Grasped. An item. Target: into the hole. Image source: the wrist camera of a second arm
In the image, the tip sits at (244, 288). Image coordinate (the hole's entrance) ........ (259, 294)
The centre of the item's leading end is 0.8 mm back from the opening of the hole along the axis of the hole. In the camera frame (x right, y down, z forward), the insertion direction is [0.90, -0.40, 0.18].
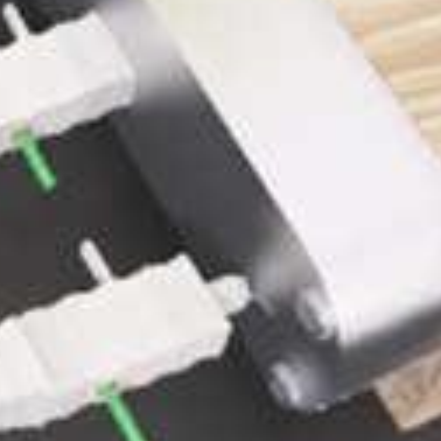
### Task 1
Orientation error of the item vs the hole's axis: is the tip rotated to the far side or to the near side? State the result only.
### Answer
Far side
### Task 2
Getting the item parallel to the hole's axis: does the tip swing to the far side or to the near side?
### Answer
Near side
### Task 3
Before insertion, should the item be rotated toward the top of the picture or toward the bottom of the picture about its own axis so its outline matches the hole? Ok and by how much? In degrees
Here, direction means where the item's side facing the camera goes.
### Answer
Can't tell exactly from this view: somewhere between 40° up and 8° down. A closer look or another angle would help.
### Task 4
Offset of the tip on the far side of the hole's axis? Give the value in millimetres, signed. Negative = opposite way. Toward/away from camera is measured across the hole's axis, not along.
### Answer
1.4
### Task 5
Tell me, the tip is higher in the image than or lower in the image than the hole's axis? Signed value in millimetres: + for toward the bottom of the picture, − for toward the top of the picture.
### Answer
-1.3
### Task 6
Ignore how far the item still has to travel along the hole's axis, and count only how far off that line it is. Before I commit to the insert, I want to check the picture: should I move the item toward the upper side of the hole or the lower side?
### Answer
Move it toward the lower side in the picture.
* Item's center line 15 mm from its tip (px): (133, 330)
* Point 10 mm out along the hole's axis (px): (183, 327)
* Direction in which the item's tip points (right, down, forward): [0.89, -0.35, 0.30]
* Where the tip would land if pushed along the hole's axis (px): (251, 285)
